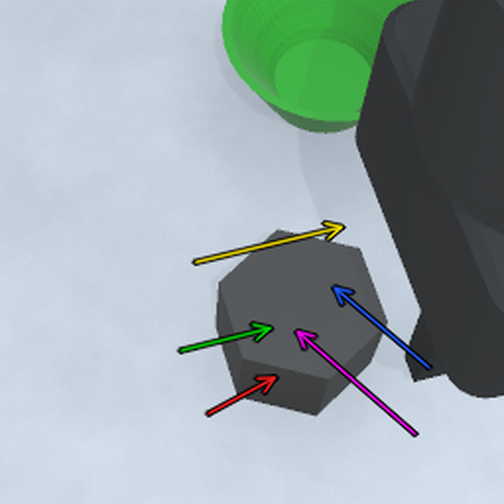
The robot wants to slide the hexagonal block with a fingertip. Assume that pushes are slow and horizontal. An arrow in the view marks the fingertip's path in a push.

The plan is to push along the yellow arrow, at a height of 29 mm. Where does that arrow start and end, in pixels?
From (195, 262) to (341, 227)

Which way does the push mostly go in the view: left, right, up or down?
right

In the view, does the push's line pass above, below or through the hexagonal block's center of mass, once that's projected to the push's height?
Above it

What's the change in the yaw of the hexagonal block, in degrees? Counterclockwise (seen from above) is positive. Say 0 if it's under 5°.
-22
